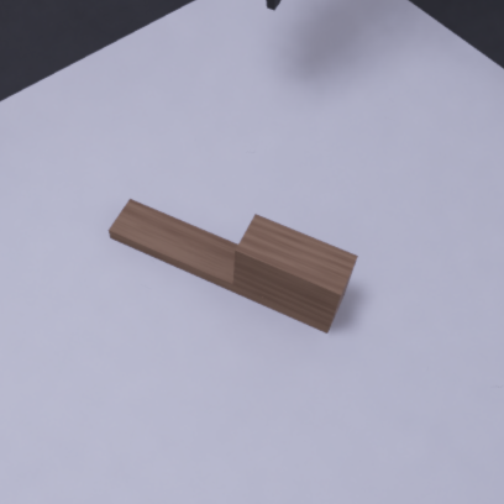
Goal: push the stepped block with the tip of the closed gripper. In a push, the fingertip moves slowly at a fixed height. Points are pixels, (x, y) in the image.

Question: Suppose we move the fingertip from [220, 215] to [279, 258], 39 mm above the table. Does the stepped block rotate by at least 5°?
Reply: No
